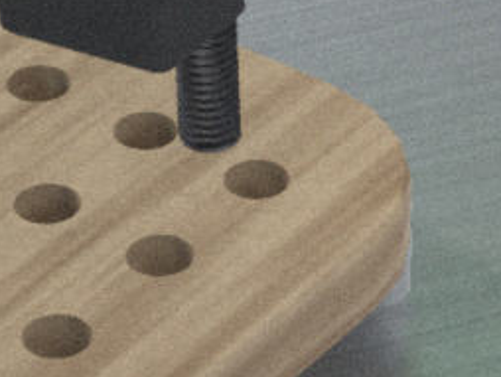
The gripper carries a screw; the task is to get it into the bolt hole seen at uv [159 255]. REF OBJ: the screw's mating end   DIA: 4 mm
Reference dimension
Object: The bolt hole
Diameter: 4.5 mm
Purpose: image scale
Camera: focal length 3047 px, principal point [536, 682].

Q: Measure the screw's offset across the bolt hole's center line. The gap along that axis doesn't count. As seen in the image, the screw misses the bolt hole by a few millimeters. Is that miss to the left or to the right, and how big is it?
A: To the right, 4 mm

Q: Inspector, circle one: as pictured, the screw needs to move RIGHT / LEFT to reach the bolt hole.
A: Left

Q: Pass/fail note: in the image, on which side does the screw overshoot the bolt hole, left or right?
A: Right

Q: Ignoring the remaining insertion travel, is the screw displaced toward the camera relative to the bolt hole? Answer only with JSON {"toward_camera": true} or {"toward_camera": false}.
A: {"toward_camera": true}
